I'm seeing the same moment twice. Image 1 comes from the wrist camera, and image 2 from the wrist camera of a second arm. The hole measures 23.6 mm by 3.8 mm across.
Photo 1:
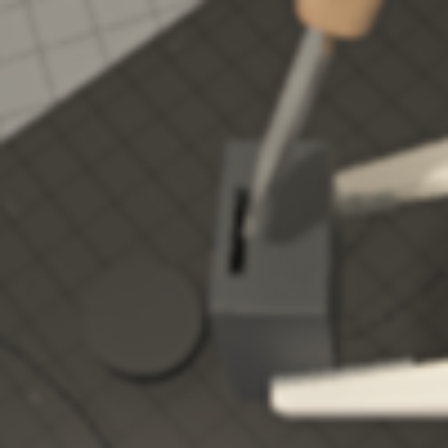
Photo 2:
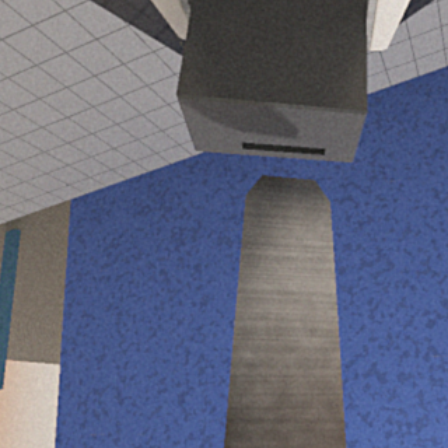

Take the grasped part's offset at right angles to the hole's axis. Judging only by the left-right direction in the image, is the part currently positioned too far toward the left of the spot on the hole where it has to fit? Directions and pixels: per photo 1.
No
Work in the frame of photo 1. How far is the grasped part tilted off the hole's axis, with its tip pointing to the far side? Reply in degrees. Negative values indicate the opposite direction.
+7
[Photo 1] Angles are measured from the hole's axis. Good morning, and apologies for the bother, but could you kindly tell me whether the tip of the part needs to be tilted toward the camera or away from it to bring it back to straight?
Toward
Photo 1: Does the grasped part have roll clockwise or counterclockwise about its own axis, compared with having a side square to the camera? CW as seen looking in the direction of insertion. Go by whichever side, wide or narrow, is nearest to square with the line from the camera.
Counterclockwise
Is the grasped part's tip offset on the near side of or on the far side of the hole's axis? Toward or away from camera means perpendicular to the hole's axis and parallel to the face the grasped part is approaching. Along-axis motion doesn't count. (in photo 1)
Near side
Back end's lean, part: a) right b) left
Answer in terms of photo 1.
a
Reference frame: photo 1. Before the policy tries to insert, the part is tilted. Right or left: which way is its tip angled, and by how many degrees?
Left, 16 degrees
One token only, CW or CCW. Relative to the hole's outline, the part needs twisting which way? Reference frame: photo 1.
CCW
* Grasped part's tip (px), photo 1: (251, 210)
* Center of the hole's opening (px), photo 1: (240, 230)
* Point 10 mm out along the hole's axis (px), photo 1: (234, 206)
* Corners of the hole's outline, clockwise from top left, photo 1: (236, 186), (252, 187), (244, 275), (227, 274)
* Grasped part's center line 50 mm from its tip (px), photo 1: (303, 78)
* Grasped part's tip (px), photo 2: (288, 178)
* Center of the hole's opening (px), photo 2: (283, 148)
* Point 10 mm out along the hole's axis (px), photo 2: (281, 180)
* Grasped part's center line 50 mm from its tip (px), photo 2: (286, 356)
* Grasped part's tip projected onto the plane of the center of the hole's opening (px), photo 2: (290, 142)
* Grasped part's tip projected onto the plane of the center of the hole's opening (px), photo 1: (256, 237)
